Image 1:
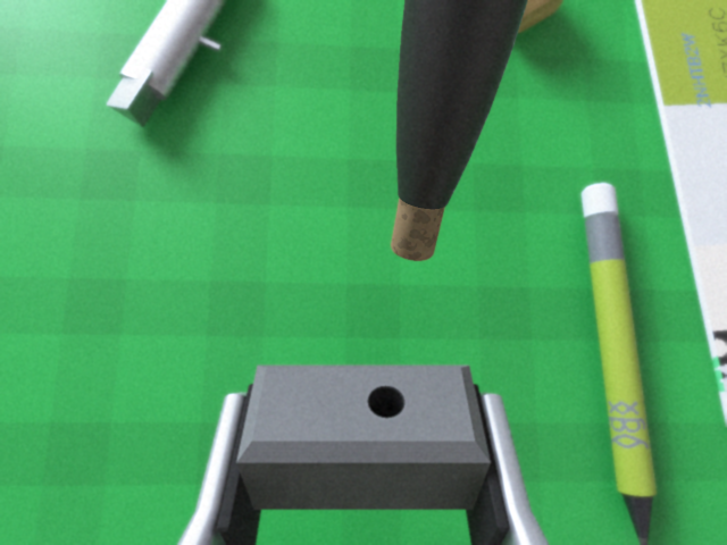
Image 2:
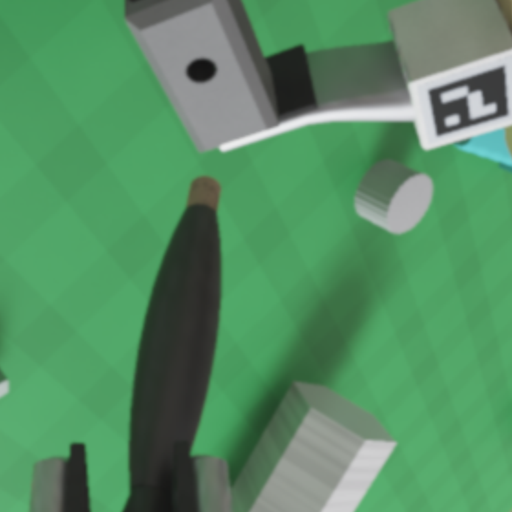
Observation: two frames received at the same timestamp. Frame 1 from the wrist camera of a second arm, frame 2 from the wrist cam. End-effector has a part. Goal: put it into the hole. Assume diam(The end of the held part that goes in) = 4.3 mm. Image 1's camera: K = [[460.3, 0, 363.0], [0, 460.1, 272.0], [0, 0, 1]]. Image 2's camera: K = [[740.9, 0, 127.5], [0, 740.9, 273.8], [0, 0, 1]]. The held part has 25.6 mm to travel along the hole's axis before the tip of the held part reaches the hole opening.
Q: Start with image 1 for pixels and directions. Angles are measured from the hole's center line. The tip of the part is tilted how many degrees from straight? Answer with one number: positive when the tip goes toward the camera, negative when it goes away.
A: +9°
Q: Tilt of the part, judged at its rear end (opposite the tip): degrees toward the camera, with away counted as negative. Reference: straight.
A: -9°
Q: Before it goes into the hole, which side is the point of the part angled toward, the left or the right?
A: It's angled toward the left.
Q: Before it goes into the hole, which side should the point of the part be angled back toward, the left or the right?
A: It should be angled back toward the right.
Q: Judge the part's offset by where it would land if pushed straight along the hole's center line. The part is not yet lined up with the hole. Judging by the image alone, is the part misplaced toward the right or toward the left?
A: Toward the right
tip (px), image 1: (412, 250)
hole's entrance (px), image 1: (386, 401)
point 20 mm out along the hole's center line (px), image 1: (392, 292)
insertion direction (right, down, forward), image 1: [0.00, 0.75, 0.66]
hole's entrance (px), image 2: (201, 70)
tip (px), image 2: (205, 186)
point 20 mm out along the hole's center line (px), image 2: (208, 164)
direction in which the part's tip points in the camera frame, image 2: [0.19, -0.77, 0.61]
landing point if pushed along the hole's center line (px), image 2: (196, 63)
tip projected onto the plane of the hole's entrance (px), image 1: (398, 400)
